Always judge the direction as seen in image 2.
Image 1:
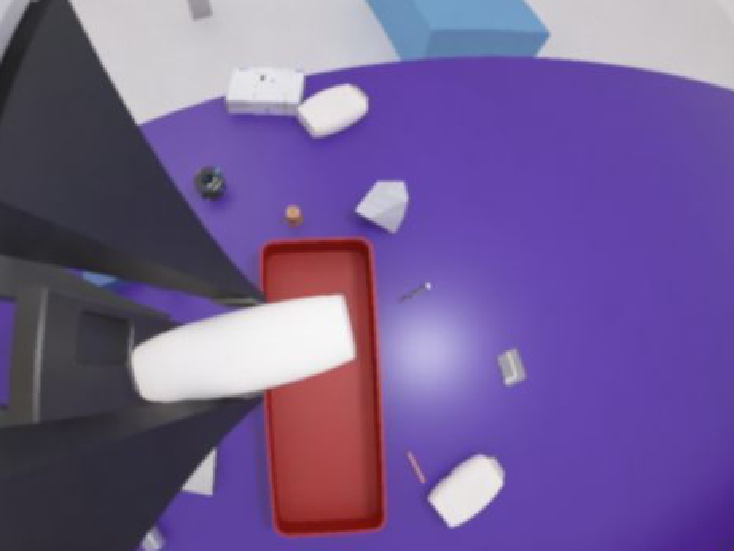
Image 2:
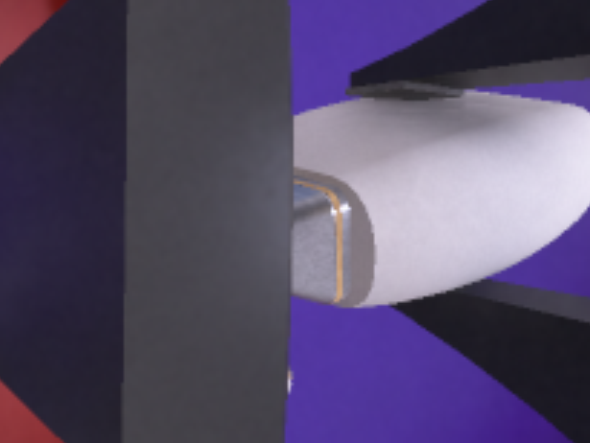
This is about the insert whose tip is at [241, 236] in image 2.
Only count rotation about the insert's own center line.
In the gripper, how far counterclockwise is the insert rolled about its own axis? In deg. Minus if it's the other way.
-9
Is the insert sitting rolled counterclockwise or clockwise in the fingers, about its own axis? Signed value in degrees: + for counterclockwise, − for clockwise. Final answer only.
-9
